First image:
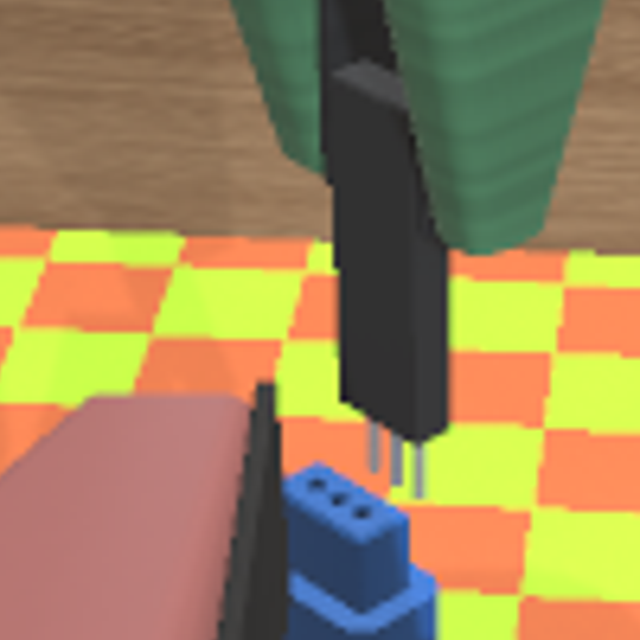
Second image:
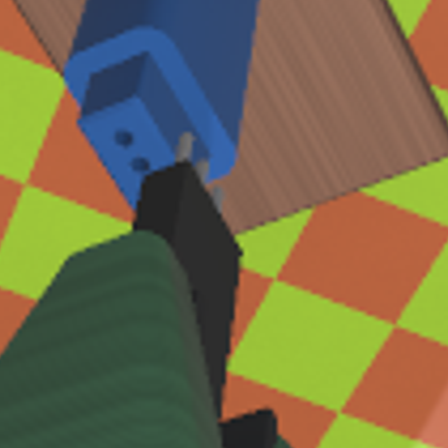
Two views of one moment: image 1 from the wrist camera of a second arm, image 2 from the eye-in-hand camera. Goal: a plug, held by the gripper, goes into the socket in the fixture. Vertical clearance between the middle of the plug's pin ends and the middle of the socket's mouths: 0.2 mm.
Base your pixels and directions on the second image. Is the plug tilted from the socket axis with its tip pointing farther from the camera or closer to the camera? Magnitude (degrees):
0°
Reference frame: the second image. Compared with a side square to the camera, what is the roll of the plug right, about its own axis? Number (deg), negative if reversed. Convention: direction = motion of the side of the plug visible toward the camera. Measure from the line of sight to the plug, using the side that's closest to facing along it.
-35
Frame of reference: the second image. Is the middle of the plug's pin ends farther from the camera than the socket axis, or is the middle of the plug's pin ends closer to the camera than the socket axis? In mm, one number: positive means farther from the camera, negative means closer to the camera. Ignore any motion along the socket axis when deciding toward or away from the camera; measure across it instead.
-1
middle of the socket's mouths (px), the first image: (338, 498)
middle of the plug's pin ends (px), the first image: (396, 483)
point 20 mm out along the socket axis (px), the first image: (330, 267)
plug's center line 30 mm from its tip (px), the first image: (388, 129)
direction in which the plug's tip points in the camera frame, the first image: [-0.01, 0.83, 0.56]
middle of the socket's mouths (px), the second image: (139, 166)
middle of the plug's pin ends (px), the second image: (202, 165)
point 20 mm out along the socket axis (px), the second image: (101, 337)
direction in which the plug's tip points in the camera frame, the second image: [0.11, -0.64, 0.76]
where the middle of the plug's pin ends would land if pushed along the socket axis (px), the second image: (202, 164)
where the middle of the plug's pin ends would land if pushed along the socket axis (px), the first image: (396, 484)
